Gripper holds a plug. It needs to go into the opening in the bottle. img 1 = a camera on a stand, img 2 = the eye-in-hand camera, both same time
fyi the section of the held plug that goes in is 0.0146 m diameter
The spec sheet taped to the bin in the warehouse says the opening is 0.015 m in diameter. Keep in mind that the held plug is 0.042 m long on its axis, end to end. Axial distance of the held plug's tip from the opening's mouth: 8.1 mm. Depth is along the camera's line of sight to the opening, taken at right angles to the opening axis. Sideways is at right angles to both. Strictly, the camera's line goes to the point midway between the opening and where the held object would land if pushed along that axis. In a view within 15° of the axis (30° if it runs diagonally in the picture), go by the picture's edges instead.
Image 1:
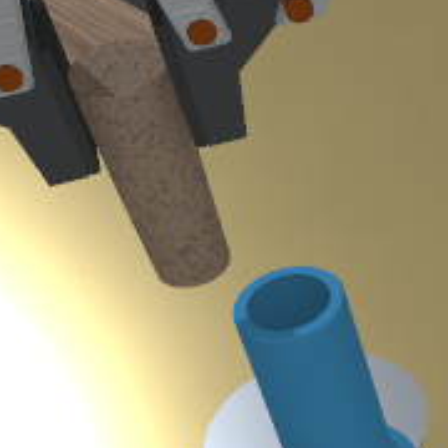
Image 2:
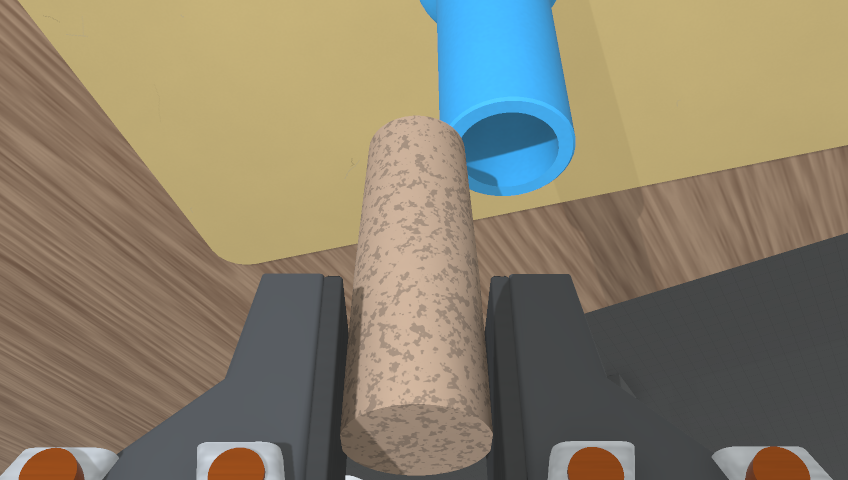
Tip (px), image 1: [193, 263]
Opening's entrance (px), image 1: [288, 301]
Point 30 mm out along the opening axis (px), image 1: [243, 171]
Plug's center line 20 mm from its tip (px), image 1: [159, 175]
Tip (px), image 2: [416, 152]
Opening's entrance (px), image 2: [507, 151]
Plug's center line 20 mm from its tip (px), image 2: [416, 269]
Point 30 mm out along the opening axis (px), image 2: [525, 318]
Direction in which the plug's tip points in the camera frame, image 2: [-0.01, -0.76, 0.65]
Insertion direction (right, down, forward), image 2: [-0.01, -0.76, 0.65]
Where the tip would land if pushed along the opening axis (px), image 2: [416, 112]
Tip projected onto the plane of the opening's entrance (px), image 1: [206, 296]
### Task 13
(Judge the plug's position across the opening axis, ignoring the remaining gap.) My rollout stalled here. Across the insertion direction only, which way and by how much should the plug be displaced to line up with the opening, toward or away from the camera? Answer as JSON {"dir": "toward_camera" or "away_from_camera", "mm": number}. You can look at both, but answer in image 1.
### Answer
{"dir": "toward_camera", "mm": 8.2}
